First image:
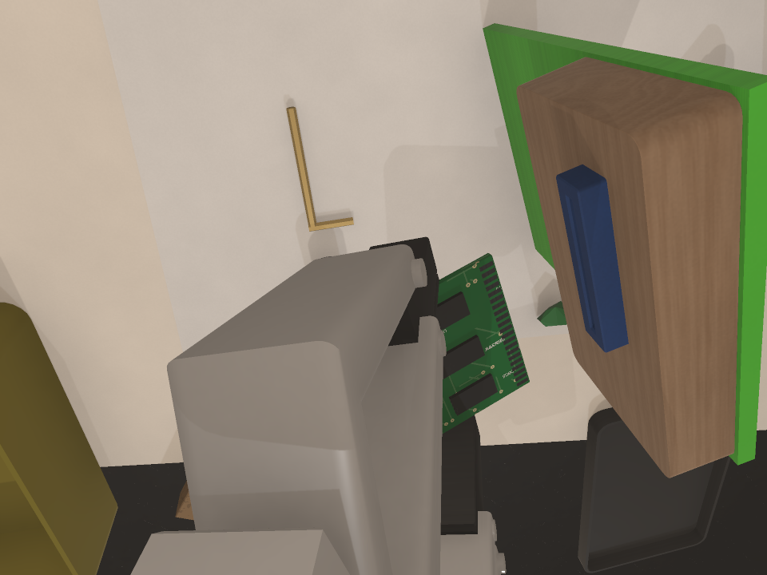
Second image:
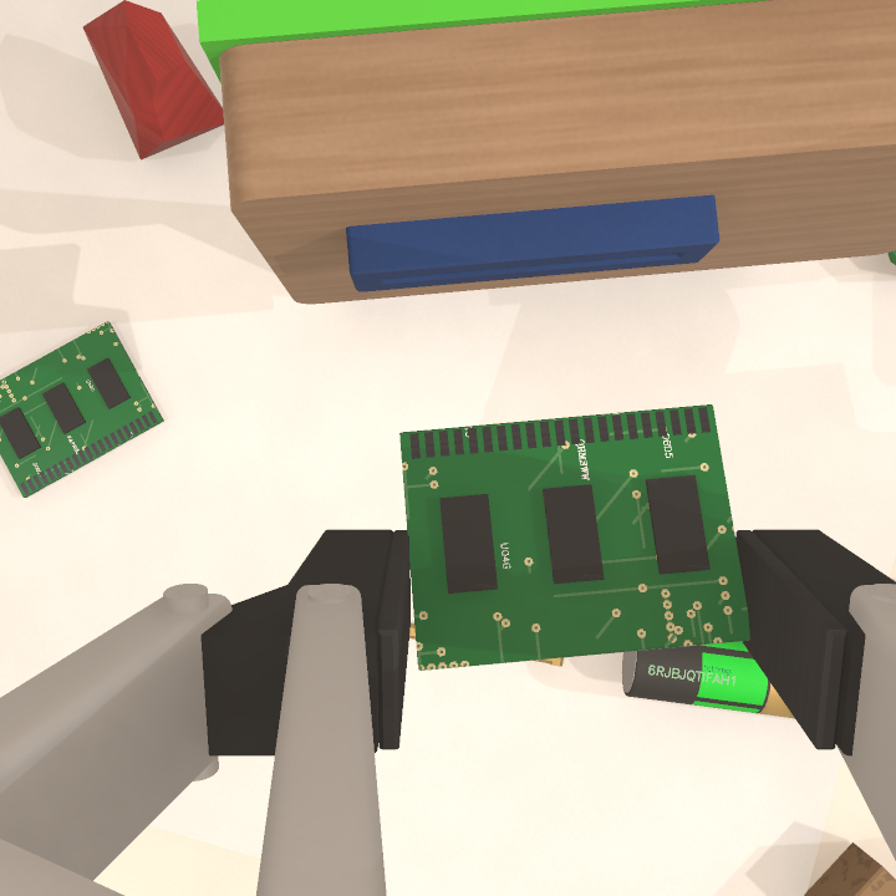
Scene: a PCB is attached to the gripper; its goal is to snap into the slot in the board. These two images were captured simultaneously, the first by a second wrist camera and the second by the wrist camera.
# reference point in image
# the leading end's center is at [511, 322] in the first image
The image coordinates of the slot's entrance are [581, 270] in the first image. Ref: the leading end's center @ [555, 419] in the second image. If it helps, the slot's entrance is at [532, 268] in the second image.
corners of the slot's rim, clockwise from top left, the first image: [566, 197], [571, 200], [595, 332], [590, 328]
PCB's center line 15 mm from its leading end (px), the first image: [461, 351]
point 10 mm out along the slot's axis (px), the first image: [546, 285]
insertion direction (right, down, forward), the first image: [0.92, -0.38, -0.05]
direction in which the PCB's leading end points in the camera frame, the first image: [0.87, -0.47, 0.12]
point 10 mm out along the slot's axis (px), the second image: [538, 334]
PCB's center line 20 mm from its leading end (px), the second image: [573, 562]
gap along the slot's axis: 23.5 mm
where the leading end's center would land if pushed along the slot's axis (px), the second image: [539, 253]
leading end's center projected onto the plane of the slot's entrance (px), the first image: [598, 287]
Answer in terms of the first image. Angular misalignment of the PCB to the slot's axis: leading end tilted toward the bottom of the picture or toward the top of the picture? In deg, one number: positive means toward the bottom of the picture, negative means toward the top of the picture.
-7
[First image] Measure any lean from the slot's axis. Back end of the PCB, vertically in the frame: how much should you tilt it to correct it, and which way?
7°, up
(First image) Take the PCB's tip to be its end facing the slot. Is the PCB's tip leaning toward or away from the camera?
It's leaning away from the camera.
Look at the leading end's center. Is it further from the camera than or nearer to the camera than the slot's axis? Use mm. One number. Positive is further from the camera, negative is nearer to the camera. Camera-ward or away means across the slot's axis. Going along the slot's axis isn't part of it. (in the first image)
-6.0
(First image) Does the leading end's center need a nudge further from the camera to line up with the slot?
yes
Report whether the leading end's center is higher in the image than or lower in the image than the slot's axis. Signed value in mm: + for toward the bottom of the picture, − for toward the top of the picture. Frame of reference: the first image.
+5.5
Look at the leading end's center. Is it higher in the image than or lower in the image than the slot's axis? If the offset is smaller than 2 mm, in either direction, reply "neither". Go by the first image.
lower
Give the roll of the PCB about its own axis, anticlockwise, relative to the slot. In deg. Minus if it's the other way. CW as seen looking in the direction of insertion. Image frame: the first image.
0
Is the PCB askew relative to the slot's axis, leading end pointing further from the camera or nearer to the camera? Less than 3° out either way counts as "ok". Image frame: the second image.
further
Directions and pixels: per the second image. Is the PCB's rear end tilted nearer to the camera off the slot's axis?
yes
